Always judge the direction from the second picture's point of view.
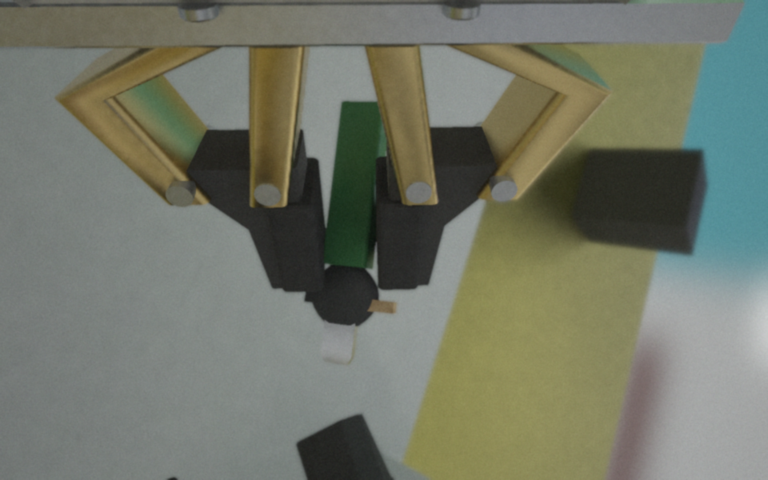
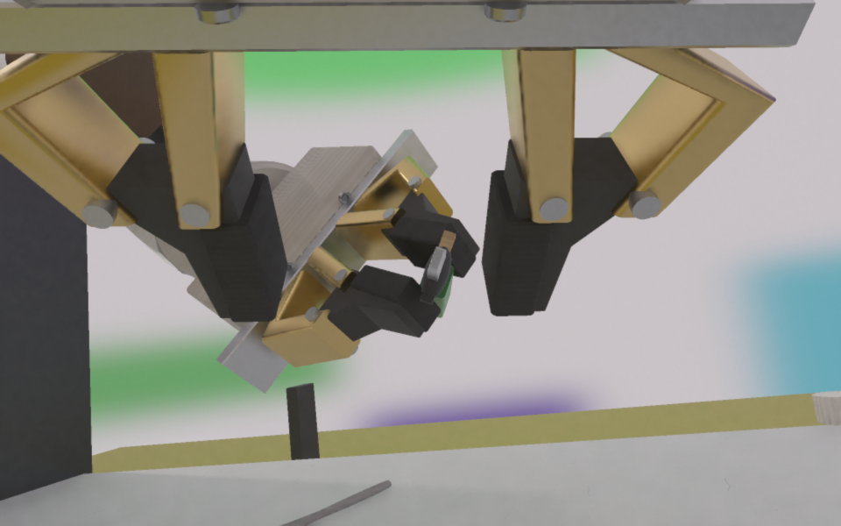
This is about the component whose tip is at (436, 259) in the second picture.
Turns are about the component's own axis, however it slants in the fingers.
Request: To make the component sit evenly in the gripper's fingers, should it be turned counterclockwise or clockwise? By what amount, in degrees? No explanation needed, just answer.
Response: Clockwise, 14°
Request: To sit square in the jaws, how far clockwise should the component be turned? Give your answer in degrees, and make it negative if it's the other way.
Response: 14
